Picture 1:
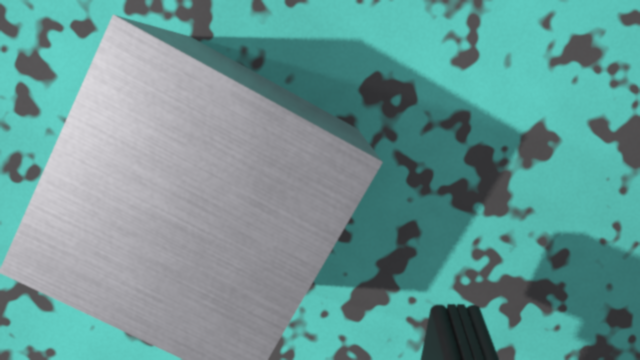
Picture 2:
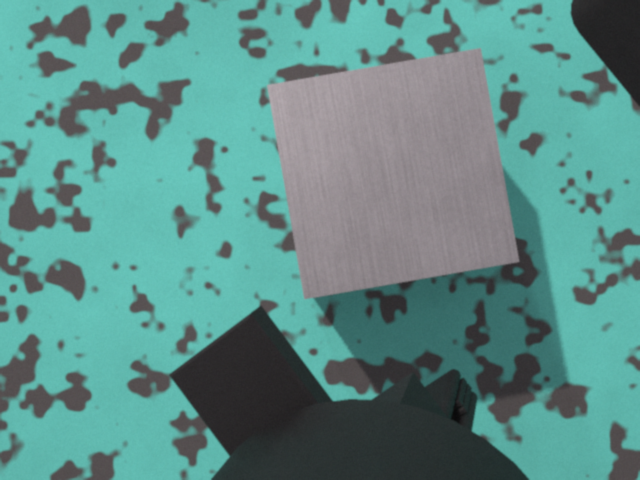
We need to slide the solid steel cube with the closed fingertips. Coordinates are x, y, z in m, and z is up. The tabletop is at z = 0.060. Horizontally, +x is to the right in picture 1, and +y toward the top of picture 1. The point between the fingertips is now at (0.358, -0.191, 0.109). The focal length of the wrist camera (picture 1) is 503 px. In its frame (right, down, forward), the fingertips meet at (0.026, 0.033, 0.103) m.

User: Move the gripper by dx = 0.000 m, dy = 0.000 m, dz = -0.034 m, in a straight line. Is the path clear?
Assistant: Yes

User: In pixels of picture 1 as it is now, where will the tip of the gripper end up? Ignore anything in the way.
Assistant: (414, 276)

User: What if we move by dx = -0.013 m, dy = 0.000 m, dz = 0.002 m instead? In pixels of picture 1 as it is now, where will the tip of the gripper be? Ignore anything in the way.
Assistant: (387, 348)

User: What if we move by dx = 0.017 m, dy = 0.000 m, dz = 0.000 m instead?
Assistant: (531, 341)

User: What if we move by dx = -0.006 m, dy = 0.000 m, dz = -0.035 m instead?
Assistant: (393, 275)

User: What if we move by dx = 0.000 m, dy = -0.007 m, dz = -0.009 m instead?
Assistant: (434, 347)

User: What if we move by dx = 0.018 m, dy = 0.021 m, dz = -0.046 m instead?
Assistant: (470, 188)
